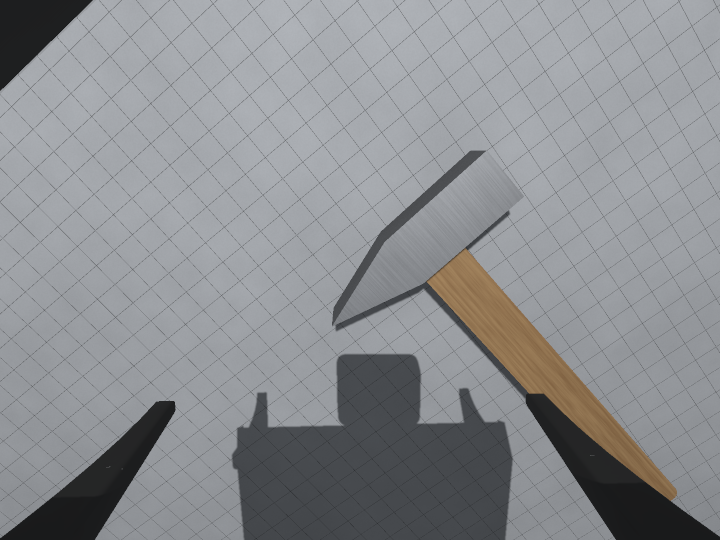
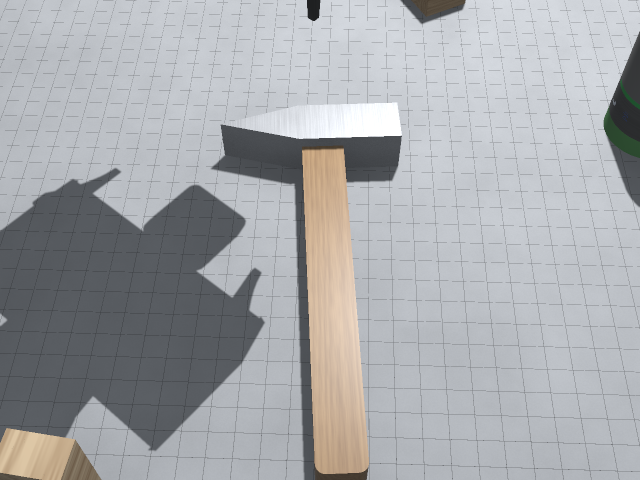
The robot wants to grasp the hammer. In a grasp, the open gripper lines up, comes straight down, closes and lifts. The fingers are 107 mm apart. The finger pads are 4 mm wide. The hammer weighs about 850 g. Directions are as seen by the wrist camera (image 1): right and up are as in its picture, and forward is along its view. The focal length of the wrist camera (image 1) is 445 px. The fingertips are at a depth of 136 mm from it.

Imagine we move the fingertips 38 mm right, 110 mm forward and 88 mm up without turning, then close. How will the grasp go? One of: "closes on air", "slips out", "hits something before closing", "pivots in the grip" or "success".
slips out

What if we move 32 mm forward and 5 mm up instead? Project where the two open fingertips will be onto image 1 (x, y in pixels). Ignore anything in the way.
[210, 366] and [494, 360]

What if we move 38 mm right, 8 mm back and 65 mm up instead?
[297, 185] and [666, 181]

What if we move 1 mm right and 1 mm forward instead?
[180, 404] and [527, 397]

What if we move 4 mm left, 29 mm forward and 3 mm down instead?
[198, 389] and [487, 383]
